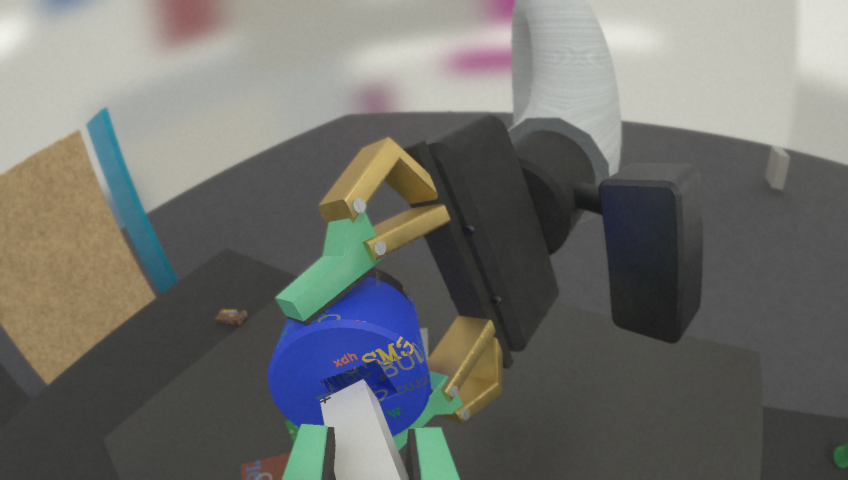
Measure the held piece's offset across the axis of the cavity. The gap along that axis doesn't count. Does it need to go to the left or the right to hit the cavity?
right
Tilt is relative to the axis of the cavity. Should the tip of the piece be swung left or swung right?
It should be swung right.
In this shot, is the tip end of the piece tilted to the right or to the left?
It's tilted to the left.
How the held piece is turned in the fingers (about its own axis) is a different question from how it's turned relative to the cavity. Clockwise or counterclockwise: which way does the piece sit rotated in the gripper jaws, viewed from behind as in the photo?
Counterclockwise
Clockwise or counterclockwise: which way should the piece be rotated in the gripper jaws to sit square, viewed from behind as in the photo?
Clockwise
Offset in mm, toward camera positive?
-2.9 mm
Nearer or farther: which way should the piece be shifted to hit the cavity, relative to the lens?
Nearer
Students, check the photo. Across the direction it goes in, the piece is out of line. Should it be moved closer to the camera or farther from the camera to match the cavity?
Closer
